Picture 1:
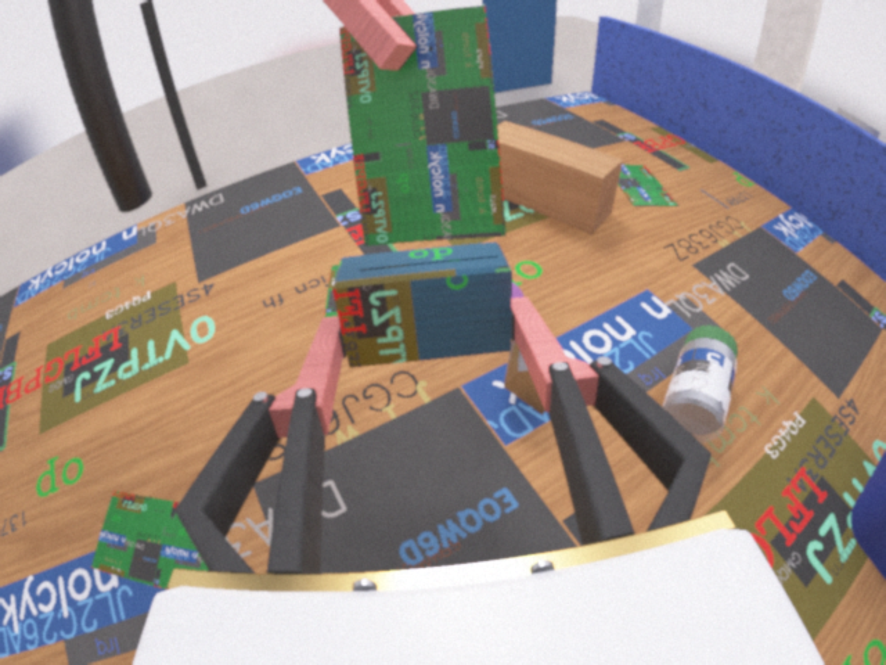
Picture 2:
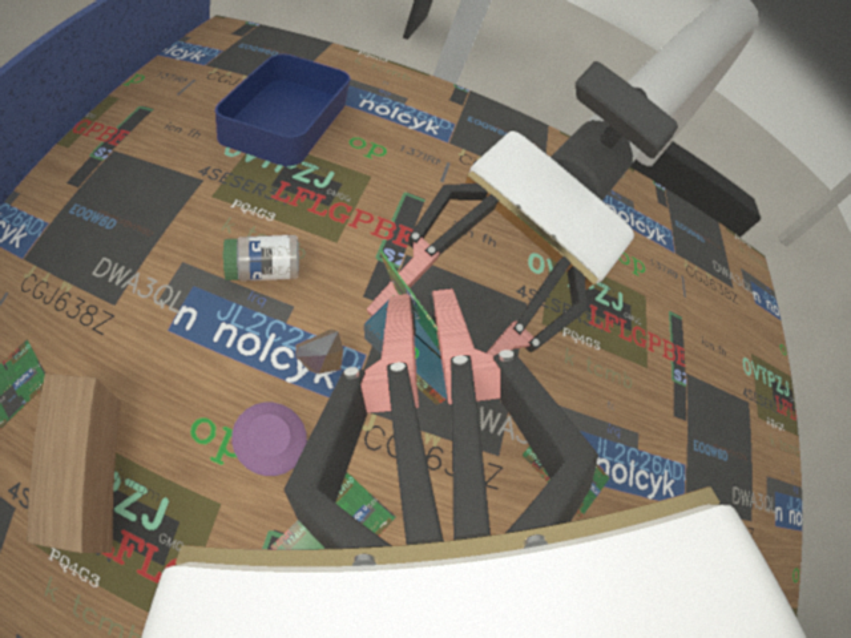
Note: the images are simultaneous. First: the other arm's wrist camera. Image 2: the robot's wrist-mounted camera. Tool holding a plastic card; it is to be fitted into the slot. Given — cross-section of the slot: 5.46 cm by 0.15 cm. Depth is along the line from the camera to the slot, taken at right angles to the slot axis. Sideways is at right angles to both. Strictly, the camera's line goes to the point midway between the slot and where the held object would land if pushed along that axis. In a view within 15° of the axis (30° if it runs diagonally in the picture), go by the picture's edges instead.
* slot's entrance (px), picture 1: x=428, y=262
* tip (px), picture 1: x=433, y=240
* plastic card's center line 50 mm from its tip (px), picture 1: x=419, y=106
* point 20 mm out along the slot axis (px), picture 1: x=424, y=214
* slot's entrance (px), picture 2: x=419, y=338
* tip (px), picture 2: x=422, y=326
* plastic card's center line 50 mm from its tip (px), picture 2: x=420, y=314
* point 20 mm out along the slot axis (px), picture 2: x=422, y=329
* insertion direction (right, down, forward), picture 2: [-0.11, 0.28, 0.95]
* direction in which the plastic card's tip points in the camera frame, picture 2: [0.02, 0.12, 0.99]
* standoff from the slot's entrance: 10.7 mm
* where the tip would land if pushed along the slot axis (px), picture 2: x=420, y=330
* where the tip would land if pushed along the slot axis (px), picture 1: x=435, y=266
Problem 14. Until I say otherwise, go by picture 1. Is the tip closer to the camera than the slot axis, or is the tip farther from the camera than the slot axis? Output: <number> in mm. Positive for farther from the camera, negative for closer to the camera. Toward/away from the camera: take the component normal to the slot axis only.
-3.8
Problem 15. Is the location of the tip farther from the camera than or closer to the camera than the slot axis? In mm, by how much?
closer, 3.8 mm
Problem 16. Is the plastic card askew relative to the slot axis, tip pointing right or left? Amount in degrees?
right, 1°
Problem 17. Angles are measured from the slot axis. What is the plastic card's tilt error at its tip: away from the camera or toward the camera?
The tip is off by 12° toward the camera.
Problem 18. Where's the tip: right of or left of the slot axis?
right
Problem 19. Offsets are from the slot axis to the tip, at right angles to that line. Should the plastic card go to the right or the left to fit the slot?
It should go to the left.
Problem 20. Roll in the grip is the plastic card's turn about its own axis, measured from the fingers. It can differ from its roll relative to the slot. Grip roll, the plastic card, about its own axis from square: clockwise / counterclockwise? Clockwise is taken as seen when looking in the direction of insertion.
counterclockwise
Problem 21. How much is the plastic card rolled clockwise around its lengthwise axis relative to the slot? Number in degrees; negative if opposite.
12
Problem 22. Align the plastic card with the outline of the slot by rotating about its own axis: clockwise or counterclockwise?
counterclockwise
